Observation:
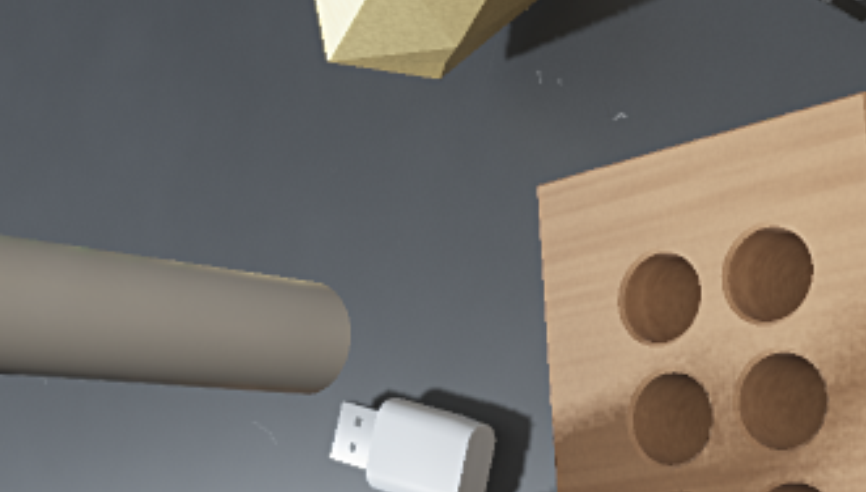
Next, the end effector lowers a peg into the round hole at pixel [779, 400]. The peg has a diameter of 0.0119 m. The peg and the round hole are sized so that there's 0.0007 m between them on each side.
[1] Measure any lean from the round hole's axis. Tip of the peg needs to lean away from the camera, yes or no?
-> No
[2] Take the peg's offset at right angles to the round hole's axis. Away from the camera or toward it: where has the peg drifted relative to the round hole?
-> Away from it
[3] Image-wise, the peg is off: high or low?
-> Low
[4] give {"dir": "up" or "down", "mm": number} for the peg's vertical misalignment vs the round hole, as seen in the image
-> {"dir": "down", "mm": 2.3}
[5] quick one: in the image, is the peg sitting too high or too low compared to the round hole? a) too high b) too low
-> b
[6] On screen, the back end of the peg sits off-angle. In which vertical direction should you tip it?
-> Up
